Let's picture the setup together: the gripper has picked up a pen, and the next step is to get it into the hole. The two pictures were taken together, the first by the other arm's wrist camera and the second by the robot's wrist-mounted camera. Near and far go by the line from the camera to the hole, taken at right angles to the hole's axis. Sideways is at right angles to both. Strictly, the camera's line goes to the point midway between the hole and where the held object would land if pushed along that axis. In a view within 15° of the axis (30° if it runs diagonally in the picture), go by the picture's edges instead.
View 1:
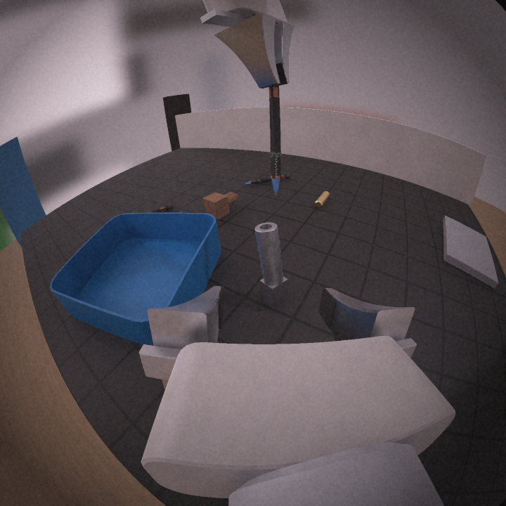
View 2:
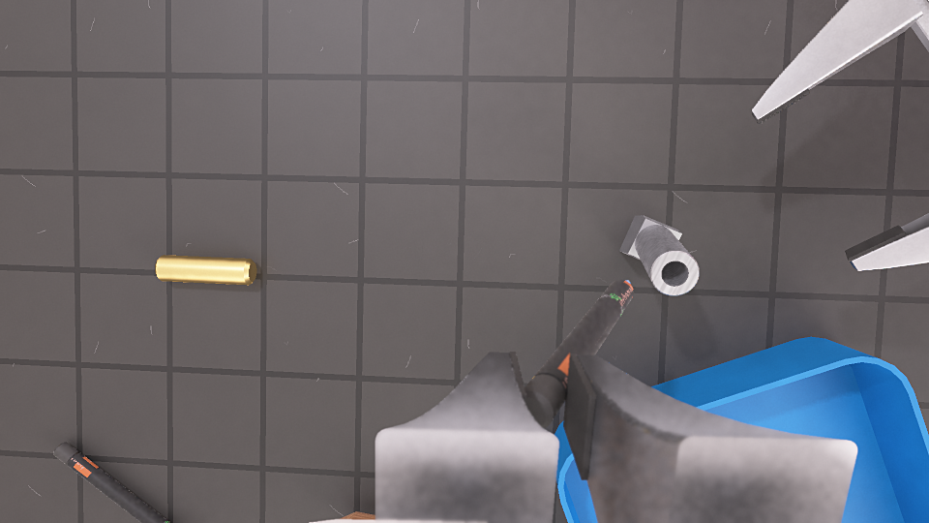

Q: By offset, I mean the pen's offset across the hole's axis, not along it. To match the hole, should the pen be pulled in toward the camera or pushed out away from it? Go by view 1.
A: Pulled in
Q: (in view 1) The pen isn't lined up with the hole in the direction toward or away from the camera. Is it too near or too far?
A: Too far
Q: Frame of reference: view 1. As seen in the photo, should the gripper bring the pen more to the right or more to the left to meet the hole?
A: It should bring it more to the left.
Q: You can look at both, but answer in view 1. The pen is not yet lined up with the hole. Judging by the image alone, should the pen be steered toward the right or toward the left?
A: Toward the left
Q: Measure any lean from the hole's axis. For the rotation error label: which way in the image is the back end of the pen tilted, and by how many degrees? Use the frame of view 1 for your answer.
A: Right, 9°
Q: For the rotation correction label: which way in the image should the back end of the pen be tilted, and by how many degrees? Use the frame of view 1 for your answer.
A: Left, 9°
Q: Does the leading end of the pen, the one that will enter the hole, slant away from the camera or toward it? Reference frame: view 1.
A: toward
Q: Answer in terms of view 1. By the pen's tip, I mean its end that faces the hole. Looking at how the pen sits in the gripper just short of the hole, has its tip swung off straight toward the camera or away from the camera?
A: Its tip has swung 14° toward the camera.
